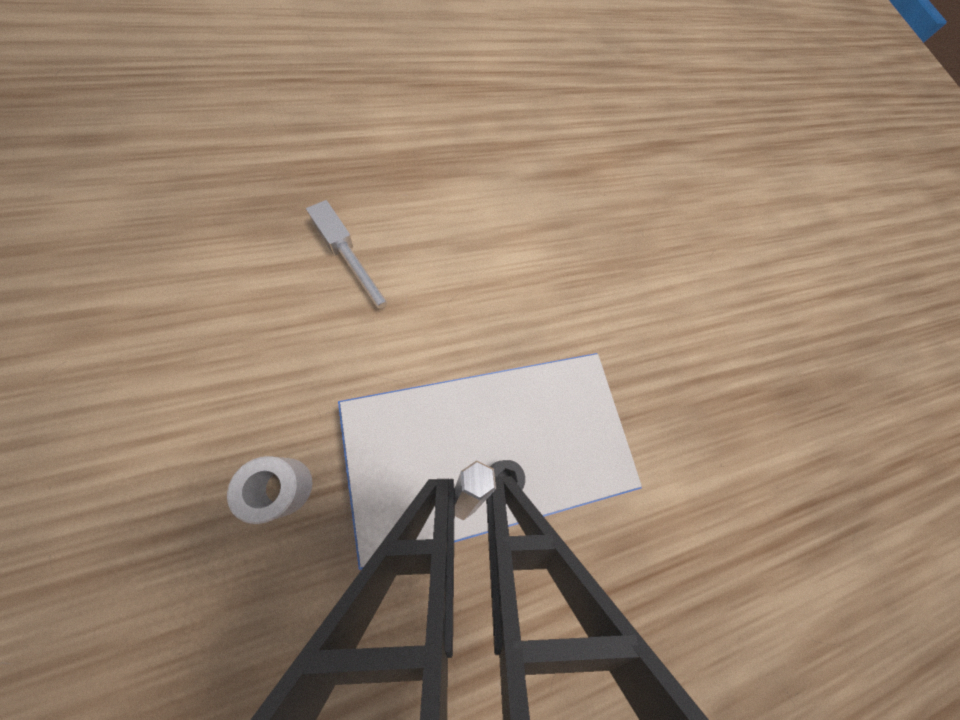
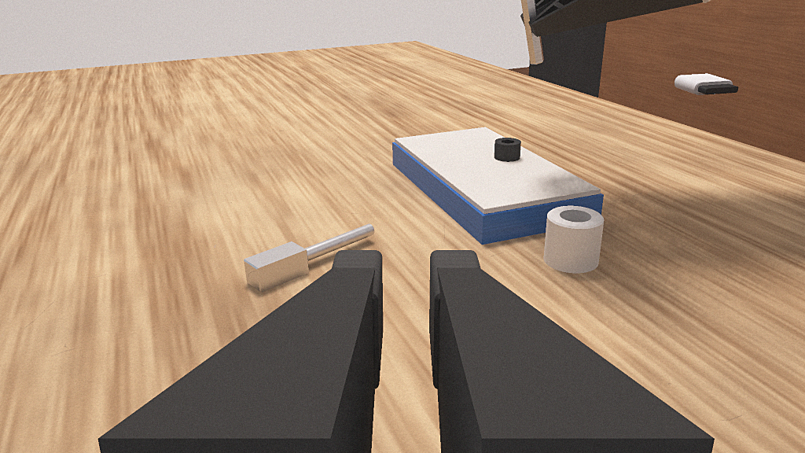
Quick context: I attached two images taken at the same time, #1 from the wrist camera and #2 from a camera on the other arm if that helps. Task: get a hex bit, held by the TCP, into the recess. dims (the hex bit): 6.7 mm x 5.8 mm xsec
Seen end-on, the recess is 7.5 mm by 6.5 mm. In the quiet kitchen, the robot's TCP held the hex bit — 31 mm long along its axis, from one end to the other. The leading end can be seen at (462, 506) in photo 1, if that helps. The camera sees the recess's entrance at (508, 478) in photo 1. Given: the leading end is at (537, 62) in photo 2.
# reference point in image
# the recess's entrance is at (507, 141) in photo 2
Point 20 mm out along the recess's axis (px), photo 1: (522, 479)
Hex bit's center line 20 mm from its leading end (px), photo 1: (471, 490)
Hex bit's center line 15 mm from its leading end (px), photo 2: (532, 30)
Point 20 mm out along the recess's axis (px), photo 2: (509, 103)
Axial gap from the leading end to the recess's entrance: 44.5 mm
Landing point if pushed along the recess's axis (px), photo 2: (530, 153)
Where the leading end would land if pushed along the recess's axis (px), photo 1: (448, 494)
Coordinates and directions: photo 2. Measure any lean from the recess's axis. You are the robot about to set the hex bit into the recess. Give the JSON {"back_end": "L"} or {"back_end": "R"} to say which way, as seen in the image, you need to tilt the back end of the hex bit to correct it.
{"back_end": "R"}
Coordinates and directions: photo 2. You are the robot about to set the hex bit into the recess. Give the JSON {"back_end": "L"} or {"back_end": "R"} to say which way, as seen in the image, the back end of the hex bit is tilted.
{"back_end": "L"}
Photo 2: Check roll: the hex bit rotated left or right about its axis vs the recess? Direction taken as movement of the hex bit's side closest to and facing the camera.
Left
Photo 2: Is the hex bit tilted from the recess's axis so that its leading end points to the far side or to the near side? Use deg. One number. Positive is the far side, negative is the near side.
5.4
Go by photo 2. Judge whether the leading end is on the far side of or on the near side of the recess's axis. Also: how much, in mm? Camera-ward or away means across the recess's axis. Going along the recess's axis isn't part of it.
19.7 mm to the near side
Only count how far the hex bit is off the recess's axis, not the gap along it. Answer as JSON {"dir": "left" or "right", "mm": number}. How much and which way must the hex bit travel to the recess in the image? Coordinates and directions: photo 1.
{"dir": "right", "mm": 22.4}
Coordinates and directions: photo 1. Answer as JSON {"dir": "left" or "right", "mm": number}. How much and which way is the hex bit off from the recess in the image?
{"dir": "left", "mm": 22.4}
